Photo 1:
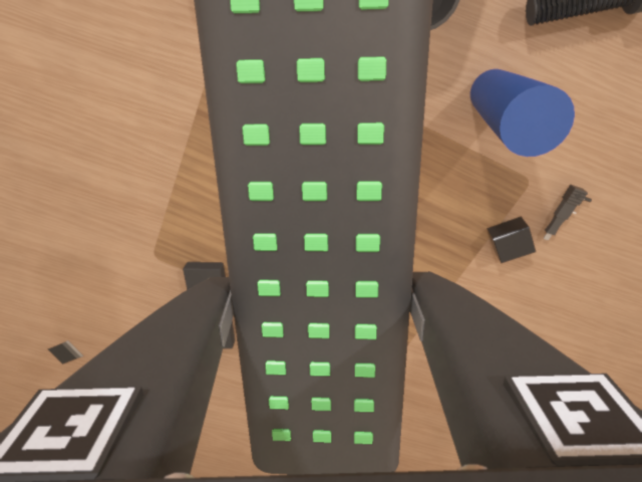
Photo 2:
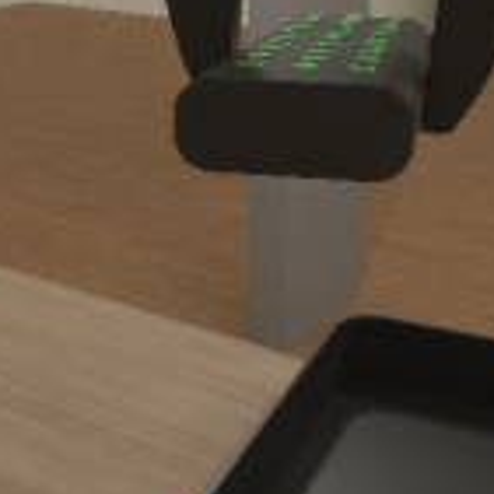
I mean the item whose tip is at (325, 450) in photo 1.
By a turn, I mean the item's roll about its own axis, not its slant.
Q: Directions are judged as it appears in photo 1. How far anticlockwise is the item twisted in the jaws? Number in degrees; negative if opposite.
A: -4.6
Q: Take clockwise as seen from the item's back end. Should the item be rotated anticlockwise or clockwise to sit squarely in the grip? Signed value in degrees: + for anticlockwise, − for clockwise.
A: +4.6
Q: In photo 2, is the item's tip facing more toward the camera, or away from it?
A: toward
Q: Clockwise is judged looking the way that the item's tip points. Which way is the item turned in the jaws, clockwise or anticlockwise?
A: clockwise
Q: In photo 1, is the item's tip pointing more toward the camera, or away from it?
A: away
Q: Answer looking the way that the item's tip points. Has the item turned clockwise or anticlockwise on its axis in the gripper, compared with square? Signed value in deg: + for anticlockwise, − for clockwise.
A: -4.6
